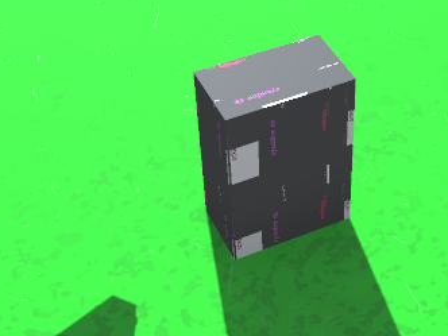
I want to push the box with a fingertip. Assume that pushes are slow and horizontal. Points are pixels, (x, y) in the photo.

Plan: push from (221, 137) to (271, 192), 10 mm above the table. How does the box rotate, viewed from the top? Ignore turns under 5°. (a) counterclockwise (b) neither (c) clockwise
b
